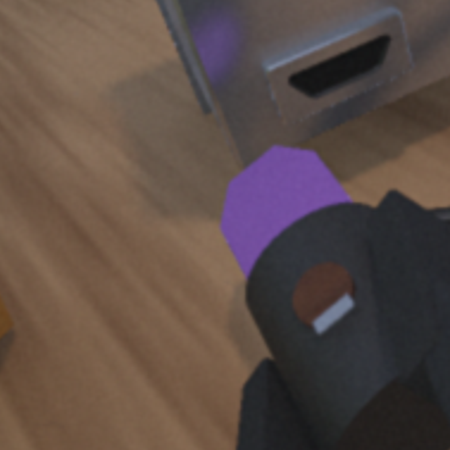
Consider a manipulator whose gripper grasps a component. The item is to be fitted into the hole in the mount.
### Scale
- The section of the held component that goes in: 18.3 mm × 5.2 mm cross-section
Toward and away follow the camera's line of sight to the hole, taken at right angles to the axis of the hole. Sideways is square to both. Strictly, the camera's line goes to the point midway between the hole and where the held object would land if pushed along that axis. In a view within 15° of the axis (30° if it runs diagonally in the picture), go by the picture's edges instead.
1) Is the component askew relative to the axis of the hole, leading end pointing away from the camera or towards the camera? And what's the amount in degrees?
6° towards
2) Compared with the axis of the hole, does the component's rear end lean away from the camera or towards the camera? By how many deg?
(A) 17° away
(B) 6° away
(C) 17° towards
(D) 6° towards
B
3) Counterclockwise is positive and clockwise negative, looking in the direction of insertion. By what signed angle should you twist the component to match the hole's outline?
-16°
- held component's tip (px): (256, 168)
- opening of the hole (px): (343, 70)
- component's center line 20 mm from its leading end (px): (310, 252)
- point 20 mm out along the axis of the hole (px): (392, 128)
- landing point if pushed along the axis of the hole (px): (236, 131)
